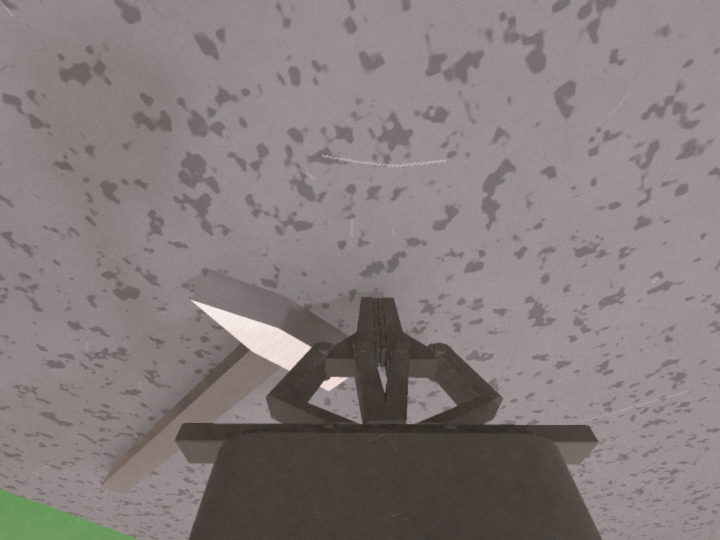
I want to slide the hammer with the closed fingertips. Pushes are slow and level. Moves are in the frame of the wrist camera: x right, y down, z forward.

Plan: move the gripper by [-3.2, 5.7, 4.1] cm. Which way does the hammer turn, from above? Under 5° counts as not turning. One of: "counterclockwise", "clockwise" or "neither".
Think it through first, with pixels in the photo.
The push goes from [376, 306] to [320, 393].
In the photo, it goes mostly down.
The center of mass is at [270, 353]. Projected to the push's height, it's at [271, 348].
The push's line passes right of the center of mass.
Pushing down, right of the center of mass, turns it clockwise.
Answer: clockwise
